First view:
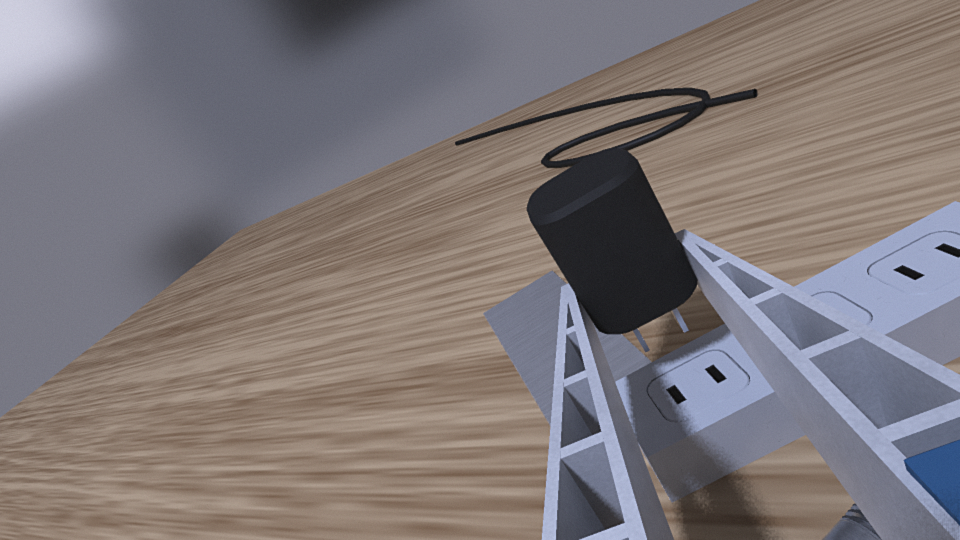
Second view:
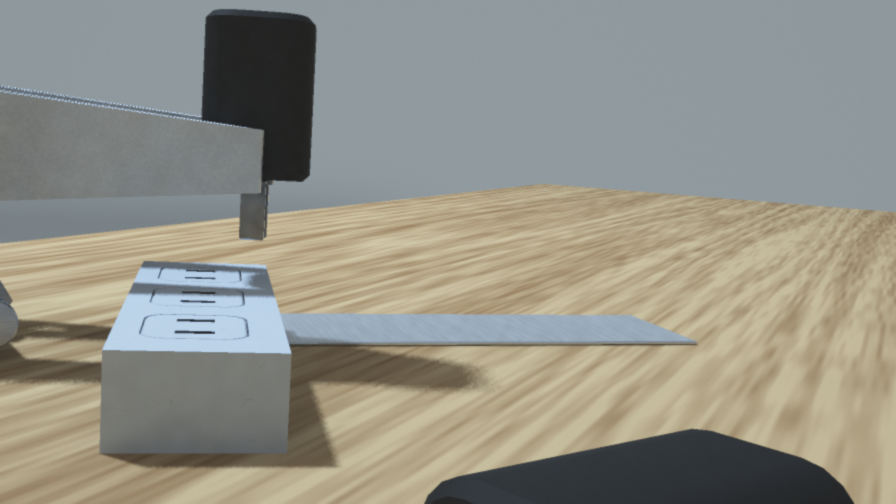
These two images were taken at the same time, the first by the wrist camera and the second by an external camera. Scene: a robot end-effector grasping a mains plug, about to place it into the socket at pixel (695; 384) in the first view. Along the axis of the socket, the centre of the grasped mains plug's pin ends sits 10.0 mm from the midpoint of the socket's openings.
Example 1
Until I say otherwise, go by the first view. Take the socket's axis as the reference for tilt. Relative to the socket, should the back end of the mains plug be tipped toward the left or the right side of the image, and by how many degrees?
Toward the right side, 3 degrees
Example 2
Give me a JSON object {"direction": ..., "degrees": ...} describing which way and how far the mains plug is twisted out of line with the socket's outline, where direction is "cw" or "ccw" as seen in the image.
{"direction": "cw", "degrees": 6}
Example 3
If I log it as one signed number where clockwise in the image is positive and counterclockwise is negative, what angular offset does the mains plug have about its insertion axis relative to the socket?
6°
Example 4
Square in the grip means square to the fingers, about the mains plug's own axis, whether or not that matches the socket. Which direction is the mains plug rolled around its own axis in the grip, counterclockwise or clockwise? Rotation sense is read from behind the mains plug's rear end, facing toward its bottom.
counterclockwise
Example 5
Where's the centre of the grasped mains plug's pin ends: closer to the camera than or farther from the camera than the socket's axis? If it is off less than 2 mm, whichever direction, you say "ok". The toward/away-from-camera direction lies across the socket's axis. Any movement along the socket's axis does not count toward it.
farther
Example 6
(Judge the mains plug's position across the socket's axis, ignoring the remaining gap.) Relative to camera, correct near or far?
Near
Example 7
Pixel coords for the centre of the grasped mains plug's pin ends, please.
(664, 336)
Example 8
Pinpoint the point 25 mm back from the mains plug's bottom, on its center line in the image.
(628, 274)
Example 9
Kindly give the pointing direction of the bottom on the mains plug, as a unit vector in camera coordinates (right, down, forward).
[0.53, 0.76, 0.37]
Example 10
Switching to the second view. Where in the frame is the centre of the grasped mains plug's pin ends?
(253, 238)
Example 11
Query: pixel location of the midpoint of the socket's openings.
(200, 274)
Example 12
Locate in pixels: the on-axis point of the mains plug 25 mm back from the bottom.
(257, 144)
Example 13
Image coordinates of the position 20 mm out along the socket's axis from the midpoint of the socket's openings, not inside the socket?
(203, 198)
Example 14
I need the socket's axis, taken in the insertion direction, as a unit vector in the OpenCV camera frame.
[-0.06, 0.99, 0.12]
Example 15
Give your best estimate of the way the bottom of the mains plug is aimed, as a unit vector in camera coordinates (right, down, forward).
[-0.05, 1.00, 0.06]
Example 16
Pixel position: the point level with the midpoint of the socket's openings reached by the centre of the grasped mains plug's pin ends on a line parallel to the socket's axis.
(251, 276)
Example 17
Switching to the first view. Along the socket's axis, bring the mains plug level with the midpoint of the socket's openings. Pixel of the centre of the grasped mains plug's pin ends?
(675, 360)
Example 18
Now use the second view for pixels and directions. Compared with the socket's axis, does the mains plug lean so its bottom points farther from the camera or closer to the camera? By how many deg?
3 deg closer
